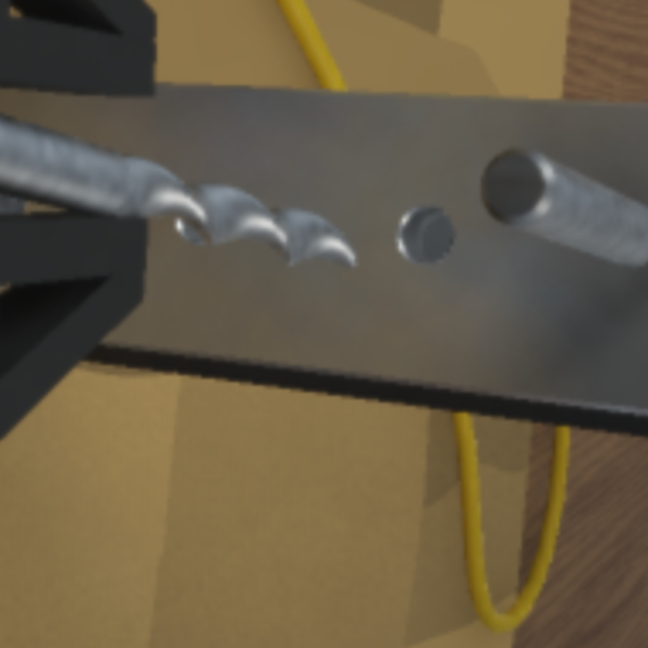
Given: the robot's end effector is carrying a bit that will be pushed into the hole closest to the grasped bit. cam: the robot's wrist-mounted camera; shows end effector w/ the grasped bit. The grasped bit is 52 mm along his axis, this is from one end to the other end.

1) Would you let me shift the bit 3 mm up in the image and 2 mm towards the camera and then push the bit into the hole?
Not yet. Swing the bit's rear end 3 degrees towards the camera, pivoting on its leading end. Then make that move, and guide it straight in.

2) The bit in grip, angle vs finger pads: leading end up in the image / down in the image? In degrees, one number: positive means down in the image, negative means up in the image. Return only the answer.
9
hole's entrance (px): [425, 235]
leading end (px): [336, 249]
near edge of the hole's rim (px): [450, 241]
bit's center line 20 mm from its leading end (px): [188, 207]
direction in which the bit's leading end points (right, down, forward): [0.45, 0.19, 0.87]
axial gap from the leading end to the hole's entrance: 11 mm
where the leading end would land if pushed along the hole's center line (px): [396, 263]
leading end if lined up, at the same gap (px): [367, 218]
